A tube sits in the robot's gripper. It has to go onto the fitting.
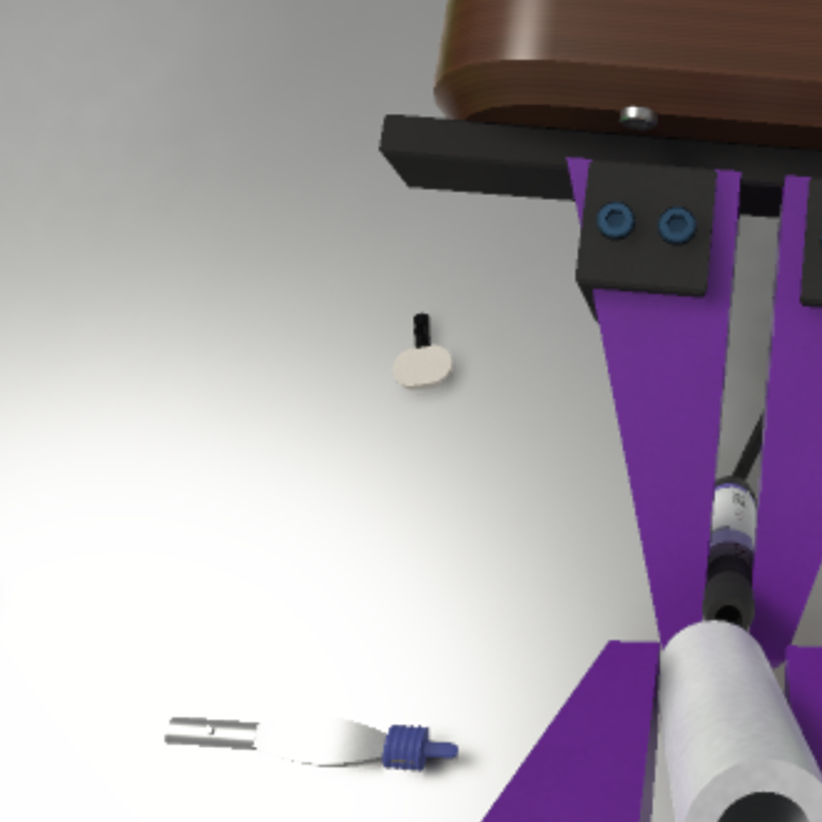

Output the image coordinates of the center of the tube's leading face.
(712, 677)
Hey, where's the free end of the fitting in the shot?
(728, 619)
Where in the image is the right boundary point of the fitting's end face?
(750, 619)
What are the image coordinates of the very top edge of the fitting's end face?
(728, 597)
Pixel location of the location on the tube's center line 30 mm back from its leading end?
(747, 793)
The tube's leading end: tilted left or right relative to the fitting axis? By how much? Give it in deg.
left, 6°
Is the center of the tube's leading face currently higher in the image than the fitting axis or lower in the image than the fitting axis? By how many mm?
lower, 0.1 mm
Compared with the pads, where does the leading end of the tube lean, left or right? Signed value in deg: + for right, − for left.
-6
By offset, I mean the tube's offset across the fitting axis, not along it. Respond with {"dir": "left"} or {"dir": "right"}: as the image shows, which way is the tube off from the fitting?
{"dir": "left"}
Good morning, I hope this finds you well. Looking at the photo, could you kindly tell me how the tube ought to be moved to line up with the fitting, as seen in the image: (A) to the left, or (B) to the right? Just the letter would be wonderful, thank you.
B
